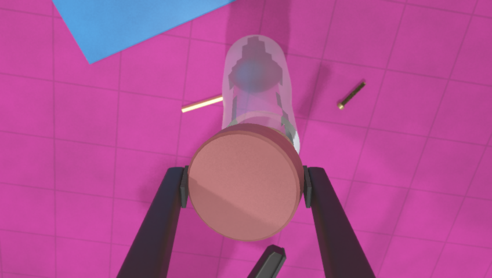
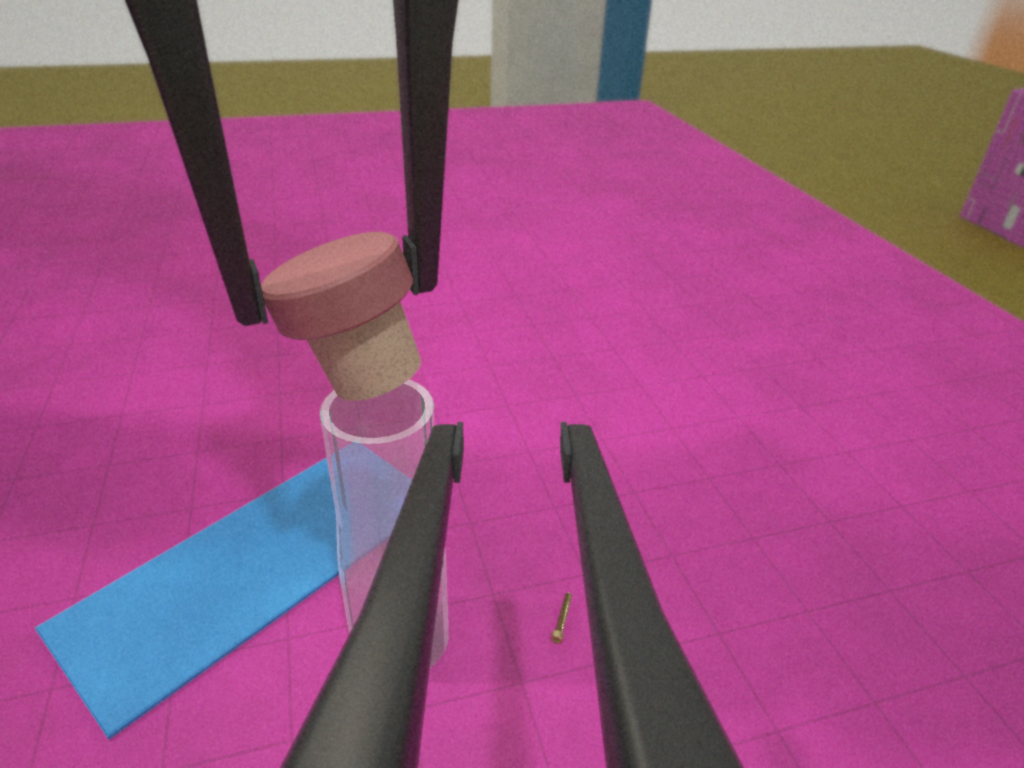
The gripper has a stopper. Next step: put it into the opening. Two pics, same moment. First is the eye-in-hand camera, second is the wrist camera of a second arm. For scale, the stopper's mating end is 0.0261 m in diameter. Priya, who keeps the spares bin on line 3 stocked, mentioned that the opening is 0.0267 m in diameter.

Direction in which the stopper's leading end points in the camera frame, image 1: [0.25, -0.24, 0.94]
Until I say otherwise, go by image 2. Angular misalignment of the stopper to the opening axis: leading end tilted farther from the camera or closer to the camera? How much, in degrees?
Closer, 8.5 degrees
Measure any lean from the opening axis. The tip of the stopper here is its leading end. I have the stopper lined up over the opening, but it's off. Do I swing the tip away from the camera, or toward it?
Away from the camera.
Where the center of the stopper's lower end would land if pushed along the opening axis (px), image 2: (381, 405)
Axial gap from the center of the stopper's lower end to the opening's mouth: 0.0105 m
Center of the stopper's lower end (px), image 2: (378, 374)
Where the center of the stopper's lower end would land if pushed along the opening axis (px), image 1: (263, 145)
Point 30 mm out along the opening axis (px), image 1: (262, 187)
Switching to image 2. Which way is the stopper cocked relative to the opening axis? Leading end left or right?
Right
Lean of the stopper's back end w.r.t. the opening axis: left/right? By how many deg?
Left, 16.6 degrees
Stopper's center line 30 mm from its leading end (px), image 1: (244, 184)
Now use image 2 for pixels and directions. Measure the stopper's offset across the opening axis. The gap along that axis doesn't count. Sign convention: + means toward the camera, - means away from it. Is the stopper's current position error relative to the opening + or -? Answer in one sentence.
The error is -.
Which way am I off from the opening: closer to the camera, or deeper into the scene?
Deeper into the scene.
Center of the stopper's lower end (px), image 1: (264, 158)
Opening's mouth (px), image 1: (259, 147)
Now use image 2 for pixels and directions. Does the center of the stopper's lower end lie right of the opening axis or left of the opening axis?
Right
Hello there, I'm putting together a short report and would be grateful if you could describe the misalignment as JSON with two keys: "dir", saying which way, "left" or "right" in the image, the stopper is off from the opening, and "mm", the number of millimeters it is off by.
{"dir": "right", "mm": 1.1}
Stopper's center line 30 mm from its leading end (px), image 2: (334, 275)
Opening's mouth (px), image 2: (377, 407)
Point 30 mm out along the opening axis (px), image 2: (368, 314)
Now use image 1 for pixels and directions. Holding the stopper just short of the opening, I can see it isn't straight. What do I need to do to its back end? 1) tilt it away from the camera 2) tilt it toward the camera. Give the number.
1
